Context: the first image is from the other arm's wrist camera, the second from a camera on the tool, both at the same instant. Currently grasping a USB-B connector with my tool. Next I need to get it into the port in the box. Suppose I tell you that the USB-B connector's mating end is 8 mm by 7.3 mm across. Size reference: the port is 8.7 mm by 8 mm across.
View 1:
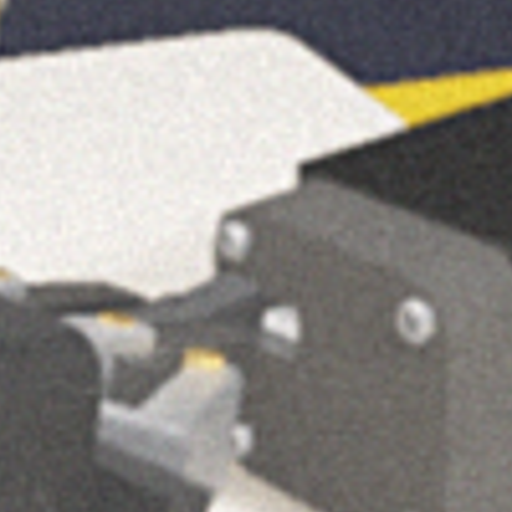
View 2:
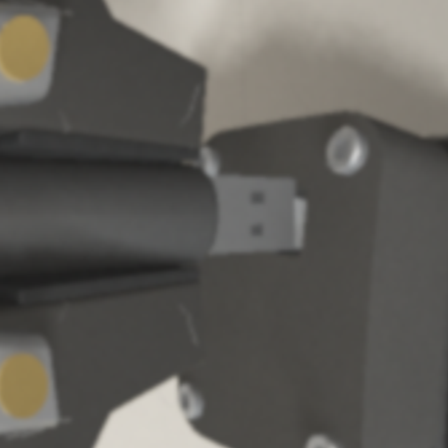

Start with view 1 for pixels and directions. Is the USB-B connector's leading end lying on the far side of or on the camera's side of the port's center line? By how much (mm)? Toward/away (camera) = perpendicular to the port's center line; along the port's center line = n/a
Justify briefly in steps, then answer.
View 1: tip at [244, 302], port at [277, 328]
View 2: tip at [277, 214], port at [284, 222]
Let g be the gap along the axis, d the offset away from view 1's camera, and s the offset downward in view 1
s ≈ -5.2 mm
In view 1 it looks 3.1 mm out along the axis: 0.8 g + 0.6 d + 0.01 s = 3.1
In view 2 it looks -0.8 mm across the axis (down is positive): -0.81 d + 0.59 s = -0.8
Solving: g = 6.0 mm, d = -2.8 mm
So: Camera's side, 2.8 mm

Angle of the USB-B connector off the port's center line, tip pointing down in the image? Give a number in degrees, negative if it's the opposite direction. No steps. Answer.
-5
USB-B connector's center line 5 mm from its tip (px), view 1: [220, 314]
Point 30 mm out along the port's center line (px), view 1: [112, 392]
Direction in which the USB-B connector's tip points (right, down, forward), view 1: [0.67, -0.28, 0.69]
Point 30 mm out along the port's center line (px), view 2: [74, 191]
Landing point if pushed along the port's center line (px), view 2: [313, 220]
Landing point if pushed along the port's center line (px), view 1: [276, 290]

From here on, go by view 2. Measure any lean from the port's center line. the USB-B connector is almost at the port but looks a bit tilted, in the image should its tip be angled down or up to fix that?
its tip should be angled down.
